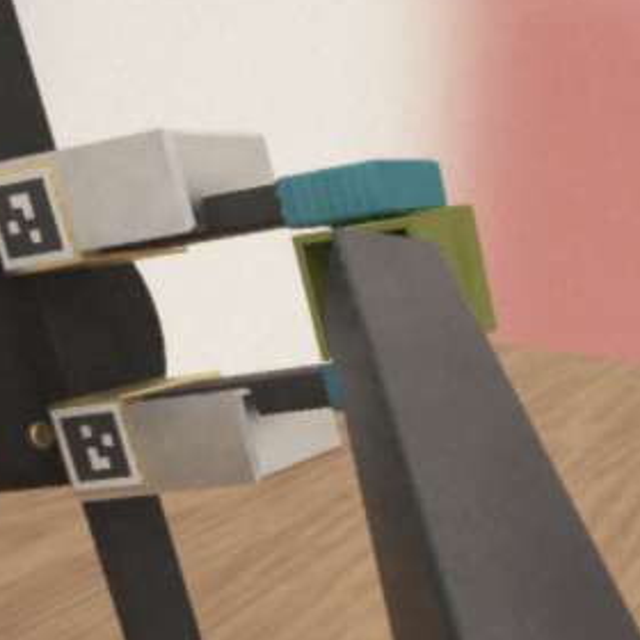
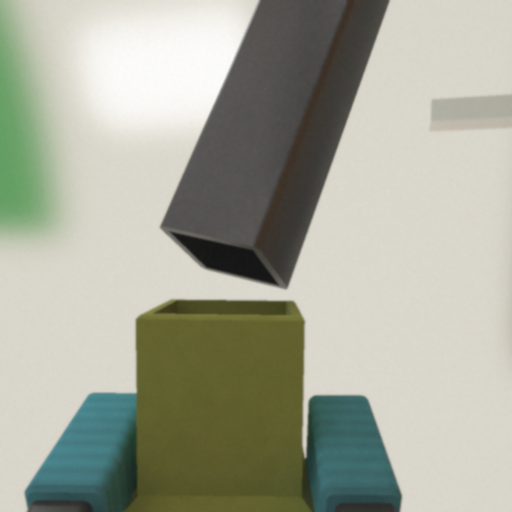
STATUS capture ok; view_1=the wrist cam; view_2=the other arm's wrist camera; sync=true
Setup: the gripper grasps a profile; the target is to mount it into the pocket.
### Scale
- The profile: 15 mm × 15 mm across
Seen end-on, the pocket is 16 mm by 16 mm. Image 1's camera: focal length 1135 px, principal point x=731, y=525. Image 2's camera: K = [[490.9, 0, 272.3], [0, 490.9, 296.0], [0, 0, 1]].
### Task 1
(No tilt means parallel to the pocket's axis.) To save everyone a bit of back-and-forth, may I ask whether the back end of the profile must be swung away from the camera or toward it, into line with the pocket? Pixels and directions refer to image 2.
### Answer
Toward
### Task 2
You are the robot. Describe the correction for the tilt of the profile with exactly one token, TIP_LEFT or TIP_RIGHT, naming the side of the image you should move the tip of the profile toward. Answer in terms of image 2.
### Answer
TIP_RIGHT
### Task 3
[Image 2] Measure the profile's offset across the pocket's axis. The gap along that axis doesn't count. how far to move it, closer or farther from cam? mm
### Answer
closer, 4.4 mm
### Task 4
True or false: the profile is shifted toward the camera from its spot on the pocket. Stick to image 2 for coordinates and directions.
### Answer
False
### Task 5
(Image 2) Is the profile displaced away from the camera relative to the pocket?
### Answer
Yes
